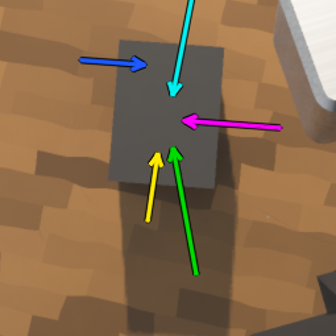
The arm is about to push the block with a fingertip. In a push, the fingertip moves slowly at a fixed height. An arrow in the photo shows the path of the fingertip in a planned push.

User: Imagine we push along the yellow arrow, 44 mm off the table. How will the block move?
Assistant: It slides along with almost no turn.
